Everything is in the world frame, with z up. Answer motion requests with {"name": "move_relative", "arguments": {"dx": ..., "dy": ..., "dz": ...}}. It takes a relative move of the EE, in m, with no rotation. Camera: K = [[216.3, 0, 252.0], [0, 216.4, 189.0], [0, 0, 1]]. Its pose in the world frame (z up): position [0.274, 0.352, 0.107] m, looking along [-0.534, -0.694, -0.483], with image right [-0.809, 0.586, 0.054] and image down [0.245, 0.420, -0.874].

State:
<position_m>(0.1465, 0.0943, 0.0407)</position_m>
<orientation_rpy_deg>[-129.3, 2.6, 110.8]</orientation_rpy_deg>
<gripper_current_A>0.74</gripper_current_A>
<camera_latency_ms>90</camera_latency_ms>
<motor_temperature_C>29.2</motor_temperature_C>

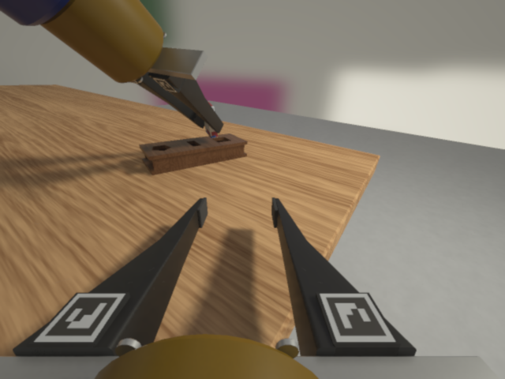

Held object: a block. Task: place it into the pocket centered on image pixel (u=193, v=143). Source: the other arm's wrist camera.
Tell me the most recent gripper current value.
0.74 A
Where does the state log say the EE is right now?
(0.1465, 0.0943, 0.0407)
